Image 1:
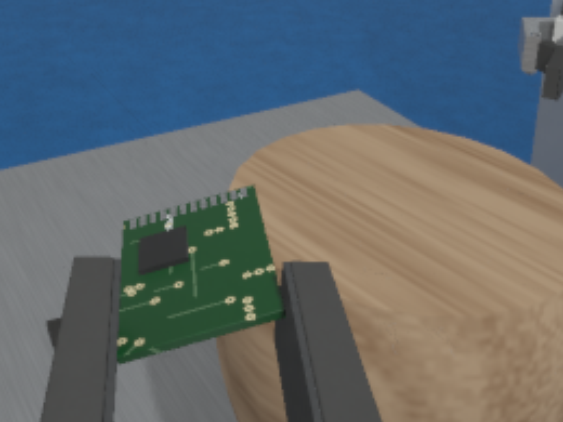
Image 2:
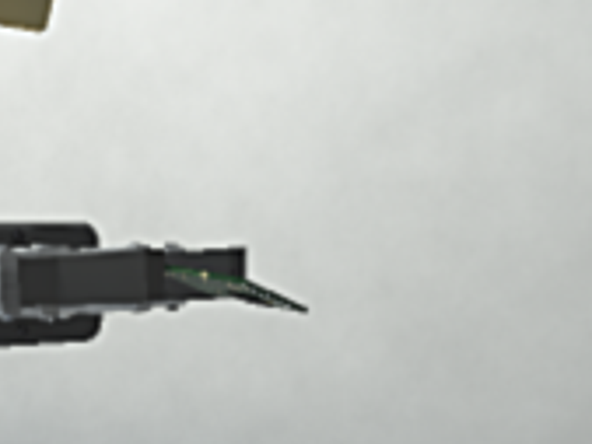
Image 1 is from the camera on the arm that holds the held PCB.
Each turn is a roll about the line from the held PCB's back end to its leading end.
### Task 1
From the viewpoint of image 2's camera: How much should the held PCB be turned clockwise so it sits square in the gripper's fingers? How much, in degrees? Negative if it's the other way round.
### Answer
-19
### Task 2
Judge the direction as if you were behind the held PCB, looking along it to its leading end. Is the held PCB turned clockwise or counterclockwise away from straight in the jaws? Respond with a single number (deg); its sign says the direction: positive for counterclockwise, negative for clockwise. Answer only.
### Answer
19
